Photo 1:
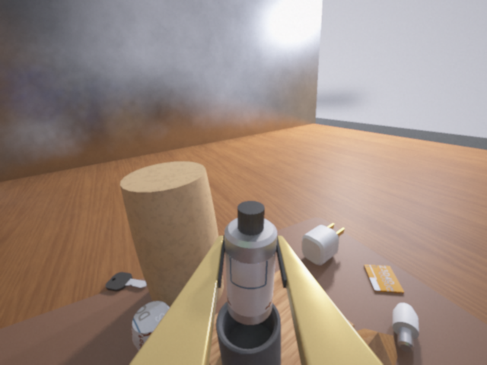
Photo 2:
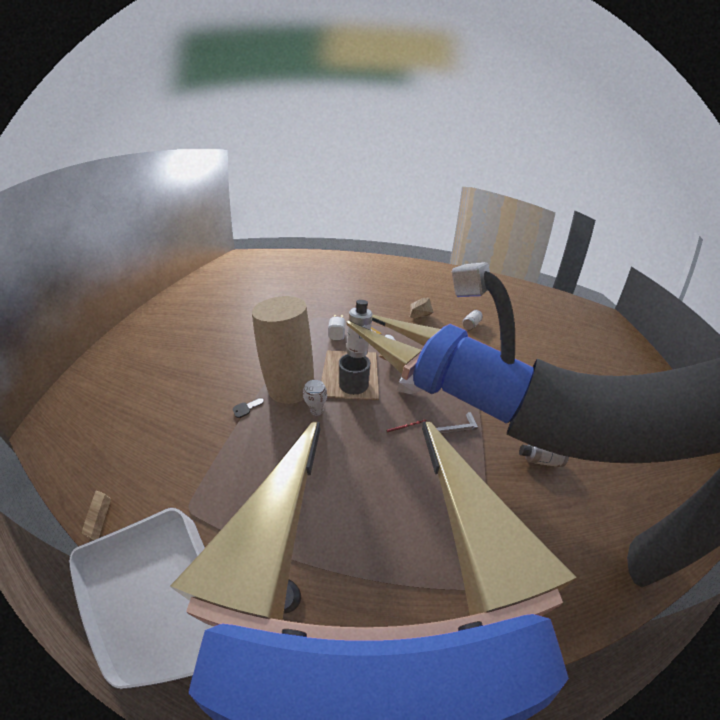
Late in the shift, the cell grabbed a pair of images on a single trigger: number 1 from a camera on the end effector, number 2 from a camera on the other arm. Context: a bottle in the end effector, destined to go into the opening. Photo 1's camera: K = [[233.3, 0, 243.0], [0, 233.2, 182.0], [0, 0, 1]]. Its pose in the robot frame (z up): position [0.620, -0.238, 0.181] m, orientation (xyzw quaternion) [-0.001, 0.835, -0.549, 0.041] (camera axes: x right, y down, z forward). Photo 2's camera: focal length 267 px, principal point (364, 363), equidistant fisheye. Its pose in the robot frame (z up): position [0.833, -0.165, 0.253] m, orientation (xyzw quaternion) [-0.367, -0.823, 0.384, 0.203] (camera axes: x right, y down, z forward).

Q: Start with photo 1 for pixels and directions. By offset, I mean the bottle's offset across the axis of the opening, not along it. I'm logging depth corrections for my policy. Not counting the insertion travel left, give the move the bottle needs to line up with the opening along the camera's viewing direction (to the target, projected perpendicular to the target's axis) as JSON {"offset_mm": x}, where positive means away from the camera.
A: {"offset_mm": 1.8}

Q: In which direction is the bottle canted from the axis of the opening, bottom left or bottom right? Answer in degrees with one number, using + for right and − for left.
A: -4

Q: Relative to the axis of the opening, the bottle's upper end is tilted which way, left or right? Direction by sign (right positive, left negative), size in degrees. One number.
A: +4
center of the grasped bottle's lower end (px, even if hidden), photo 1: (249, 305)
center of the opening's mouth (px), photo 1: (248, 319)
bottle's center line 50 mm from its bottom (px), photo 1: (250, 237)
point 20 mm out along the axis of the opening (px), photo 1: (246, 297)
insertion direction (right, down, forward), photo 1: [0.07, 0.92, 0.39]
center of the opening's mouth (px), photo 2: (354, 362)
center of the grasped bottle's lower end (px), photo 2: (356, 352)
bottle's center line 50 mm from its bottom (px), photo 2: (360, 316)
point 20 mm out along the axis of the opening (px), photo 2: (355, 349)
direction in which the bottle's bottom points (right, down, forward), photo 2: [-0.10, 0.81, 0.58]
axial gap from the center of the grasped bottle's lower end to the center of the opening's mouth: 14.6 mm
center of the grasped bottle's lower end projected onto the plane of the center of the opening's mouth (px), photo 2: (356, 361)
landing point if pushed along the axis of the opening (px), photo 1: (250, 322)

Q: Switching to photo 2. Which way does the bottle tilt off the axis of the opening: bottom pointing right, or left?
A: left

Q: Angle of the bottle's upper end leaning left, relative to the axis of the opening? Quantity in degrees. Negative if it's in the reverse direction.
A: -3
